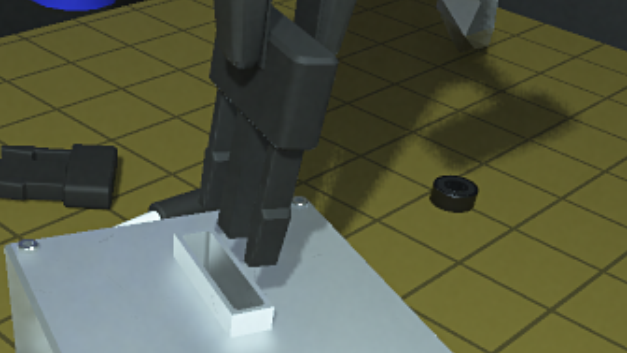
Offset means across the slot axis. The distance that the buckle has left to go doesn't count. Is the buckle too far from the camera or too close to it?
Too close to the camera, by 1.9 mm.
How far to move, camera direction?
1.9 mm away from the camera.
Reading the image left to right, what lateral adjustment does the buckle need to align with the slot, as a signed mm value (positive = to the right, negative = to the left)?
-2.7 mm
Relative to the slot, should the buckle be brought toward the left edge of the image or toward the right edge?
It should be brought toward the left edge.
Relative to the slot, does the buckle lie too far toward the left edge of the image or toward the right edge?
It lies too far toward the right edge.
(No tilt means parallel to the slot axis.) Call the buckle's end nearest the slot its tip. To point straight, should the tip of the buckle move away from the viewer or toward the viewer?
away
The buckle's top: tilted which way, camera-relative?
Away from the camera.
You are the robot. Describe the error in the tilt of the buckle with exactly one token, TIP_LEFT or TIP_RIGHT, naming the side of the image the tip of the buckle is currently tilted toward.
TIP_LEFT
